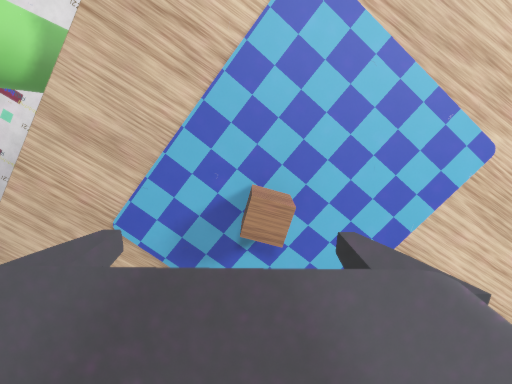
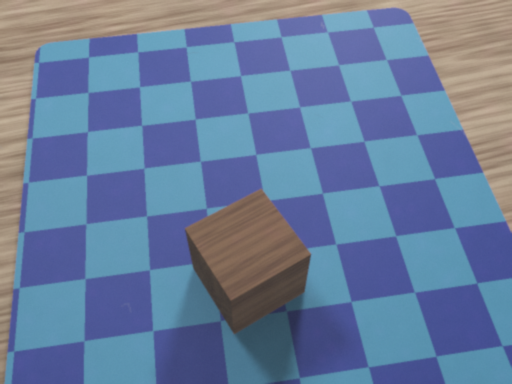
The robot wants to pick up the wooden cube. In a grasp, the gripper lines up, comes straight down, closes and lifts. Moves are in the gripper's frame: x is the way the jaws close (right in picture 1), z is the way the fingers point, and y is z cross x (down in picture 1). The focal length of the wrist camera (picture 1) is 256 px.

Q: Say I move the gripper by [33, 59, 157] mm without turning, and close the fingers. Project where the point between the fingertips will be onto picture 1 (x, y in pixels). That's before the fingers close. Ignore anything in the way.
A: [274, 224]

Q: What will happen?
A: It's held firmly, and lifts cleanly.
